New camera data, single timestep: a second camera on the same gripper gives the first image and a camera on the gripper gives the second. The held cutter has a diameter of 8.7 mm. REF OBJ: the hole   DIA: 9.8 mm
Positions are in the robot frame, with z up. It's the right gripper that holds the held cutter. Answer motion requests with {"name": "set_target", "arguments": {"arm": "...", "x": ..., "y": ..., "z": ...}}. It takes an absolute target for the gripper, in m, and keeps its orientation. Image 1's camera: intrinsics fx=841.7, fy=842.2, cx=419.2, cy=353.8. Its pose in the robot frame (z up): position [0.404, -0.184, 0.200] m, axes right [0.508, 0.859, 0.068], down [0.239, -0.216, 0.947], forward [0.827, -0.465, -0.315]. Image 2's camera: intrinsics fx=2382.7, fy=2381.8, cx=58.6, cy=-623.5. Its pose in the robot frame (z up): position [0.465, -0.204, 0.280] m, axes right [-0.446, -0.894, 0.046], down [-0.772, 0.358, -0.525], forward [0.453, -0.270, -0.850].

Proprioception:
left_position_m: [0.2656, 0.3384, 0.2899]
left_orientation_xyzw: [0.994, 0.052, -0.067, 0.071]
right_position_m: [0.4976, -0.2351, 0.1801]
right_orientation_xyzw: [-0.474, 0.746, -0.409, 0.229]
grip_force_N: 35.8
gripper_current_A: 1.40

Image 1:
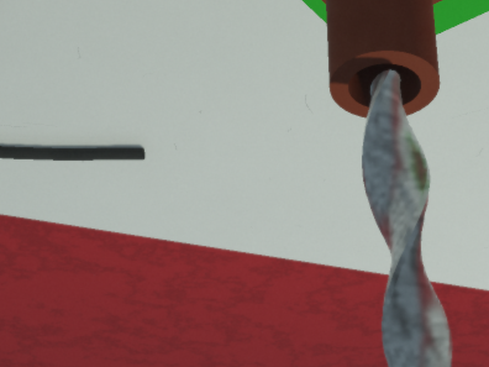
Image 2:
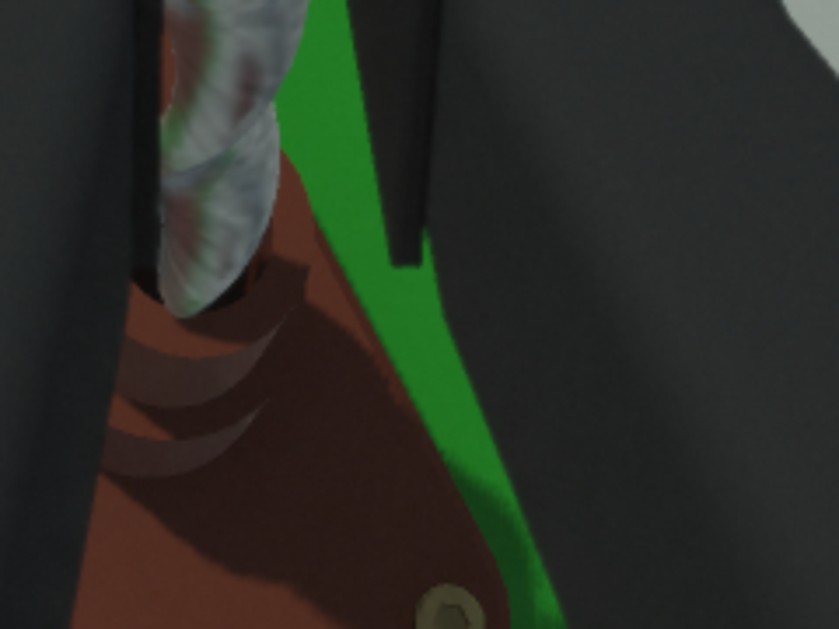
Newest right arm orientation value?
[-0.474, 0.746, -0.409, 0.229]
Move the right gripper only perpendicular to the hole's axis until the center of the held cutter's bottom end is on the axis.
{"name": "set_target", "arguments": {"arm": "right", "x": 0.4987, "y": -0.2358, "z": 0.1801}}
